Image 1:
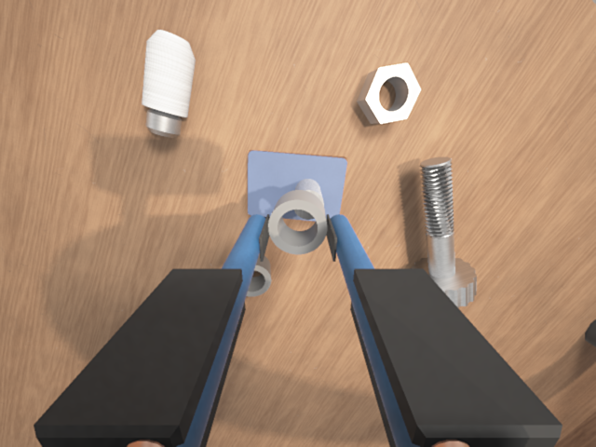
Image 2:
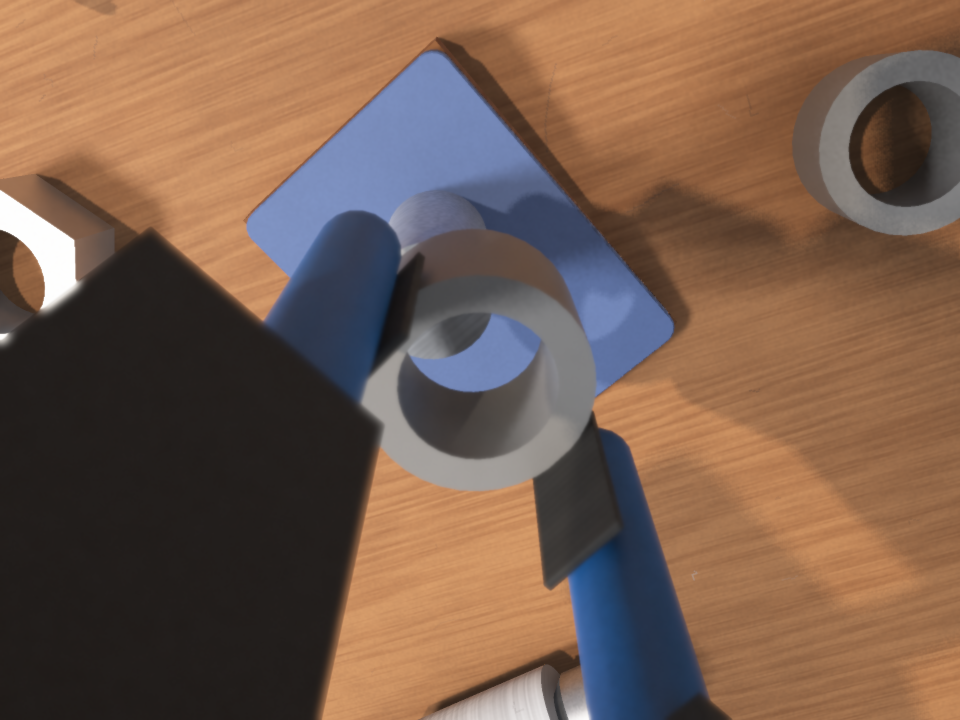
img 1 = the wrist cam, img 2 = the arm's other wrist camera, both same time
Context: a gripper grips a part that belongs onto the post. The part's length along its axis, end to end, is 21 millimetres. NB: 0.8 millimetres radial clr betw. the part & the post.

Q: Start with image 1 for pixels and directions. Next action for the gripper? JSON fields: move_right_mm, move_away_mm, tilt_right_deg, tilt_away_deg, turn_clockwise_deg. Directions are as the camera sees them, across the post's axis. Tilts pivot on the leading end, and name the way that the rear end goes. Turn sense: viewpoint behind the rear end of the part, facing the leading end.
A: {"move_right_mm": 5.3, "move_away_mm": -3.3, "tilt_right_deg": 2, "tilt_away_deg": 0, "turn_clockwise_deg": 0}
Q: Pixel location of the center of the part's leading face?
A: (299, 214)
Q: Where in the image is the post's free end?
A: (308, 205)
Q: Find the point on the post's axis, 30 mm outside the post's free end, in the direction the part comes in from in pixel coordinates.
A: (309, 223)
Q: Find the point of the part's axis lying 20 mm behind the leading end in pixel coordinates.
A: (297, 228)
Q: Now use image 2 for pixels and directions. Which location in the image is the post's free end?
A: (431, 302)
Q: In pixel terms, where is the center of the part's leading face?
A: (472, 328)
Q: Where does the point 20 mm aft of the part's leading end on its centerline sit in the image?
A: (478, 386)
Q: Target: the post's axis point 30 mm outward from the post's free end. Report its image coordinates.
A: (424, 381)
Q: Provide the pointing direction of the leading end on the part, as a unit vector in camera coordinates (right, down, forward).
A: [-0.04, -0.39, 0.92]
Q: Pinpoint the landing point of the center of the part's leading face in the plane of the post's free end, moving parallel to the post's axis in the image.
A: (472, 309)
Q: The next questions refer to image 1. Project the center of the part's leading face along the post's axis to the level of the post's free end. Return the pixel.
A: (299, 210)
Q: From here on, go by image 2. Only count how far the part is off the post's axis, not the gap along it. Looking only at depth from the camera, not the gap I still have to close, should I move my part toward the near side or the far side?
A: Toward the near side.
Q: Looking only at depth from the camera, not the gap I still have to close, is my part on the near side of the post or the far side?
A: It's on the far side.
